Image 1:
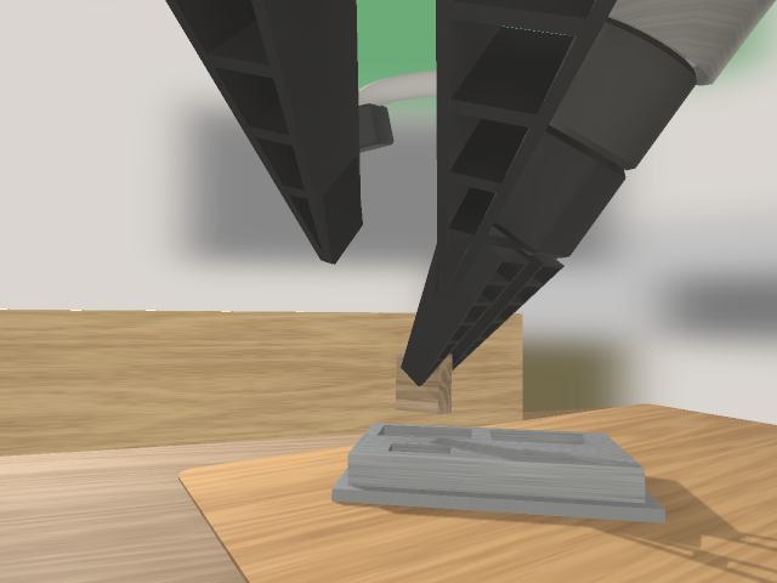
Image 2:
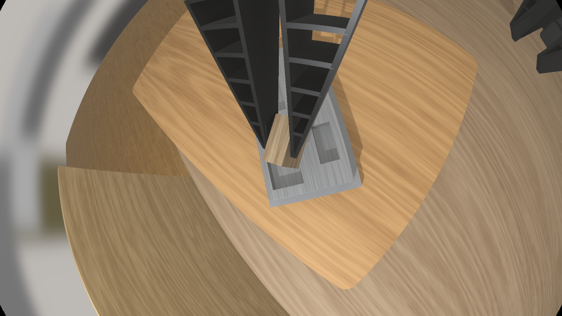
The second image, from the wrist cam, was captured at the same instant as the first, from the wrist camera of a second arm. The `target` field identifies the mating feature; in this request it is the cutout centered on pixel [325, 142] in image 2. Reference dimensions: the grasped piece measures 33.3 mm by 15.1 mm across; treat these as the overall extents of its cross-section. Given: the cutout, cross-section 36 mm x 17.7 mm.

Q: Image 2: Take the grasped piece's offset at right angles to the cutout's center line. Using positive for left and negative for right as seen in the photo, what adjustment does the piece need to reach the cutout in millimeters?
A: -23.6 mm
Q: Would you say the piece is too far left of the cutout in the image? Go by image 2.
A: Yes
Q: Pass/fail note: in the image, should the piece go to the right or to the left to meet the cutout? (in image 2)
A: To the right
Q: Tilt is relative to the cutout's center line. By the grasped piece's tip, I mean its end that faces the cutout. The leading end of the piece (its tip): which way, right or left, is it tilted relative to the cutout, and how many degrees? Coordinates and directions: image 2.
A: Right, 6°
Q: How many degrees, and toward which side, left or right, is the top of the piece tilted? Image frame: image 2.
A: 6 degrees, left
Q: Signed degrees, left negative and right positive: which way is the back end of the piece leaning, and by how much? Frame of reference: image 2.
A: -6°
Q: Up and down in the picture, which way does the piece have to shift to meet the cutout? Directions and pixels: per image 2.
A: Up
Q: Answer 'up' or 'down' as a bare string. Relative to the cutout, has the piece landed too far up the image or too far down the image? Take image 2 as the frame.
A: down
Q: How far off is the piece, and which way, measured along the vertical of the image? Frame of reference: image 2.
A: 6.0 mm toward the bottom
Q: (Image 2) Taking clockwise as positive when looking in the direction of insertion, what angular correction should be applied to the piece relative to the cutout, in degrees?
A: -31°
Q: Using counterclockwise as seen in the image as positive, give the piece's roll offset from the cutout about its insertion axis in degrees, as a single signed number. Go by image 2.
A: -31
